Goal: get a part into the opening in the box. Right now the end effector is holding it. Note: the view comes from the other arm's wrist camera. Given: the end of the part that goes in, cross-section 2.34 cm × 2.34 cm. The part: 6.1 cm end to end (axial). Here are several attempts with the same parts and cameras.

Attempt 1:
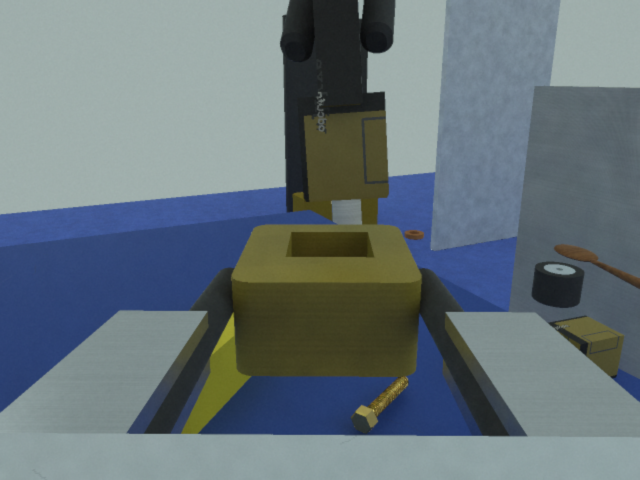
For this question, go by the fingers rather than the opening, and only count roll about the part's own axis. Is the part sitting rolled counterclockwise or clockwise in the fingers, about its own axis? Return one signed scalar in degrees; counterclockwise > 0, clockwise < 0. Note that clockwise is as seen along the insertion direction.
+9
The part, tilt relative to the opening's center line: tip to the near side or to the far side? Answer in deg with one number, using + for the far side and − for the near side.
-9
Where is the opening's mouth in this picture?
(329, 243)

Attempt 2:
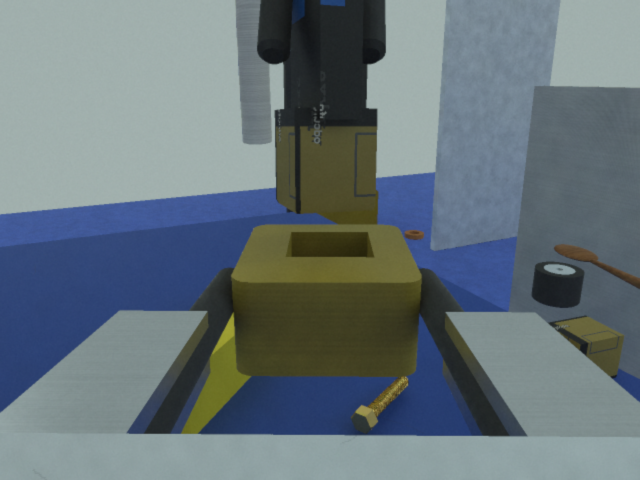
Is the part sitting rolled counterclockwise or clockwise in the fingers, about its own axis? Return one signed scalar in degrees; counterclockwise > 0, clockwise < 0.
+20
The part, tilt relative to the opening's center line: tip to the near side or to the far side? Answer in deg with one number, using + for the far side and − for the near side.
-5
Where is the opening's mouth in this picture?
(329, 243)

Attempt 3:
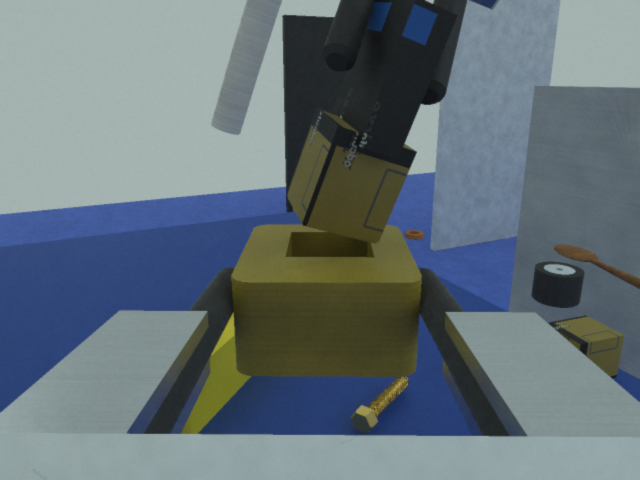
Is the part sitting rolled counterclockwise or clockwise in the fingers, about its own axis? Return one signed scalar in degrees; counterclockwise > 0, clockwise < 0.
+16
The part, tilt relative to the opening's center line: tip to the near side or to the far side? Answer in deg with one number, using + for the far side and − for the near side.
+2
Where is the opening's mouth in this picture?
(329, 243)
